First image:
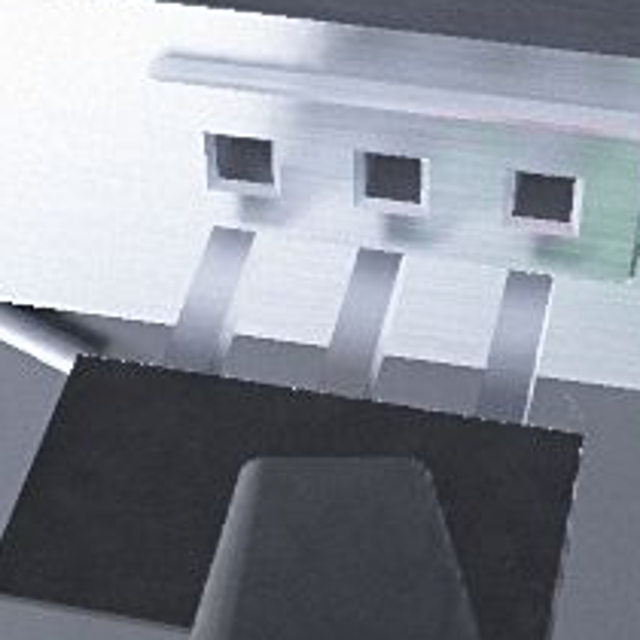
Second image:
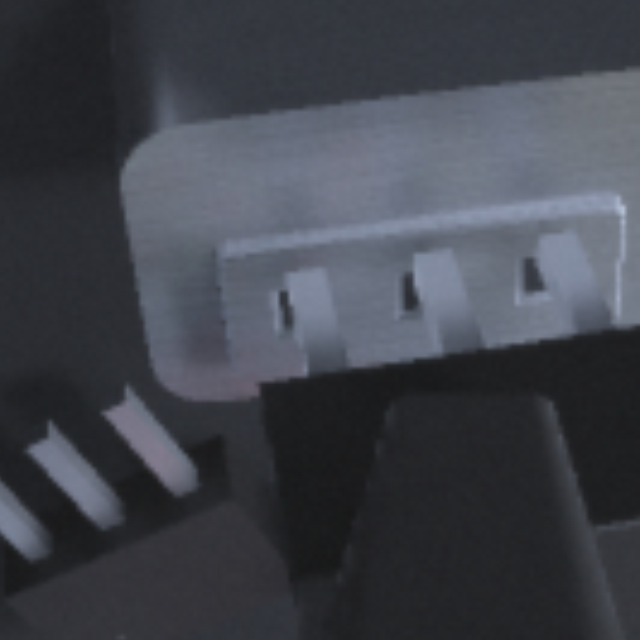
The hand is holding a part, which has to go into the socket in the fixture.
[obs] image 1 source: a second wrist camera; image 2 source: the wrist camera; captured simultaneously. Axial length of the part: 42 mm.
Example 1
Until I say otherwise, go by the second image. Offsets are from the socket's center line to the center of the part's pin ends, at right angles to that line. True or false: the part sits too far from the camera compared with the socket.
False
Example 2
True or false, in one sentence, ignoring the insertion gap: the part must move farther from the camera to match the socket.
True, it must move farther from the camera.
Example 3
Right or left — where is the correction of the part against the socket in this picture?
Left
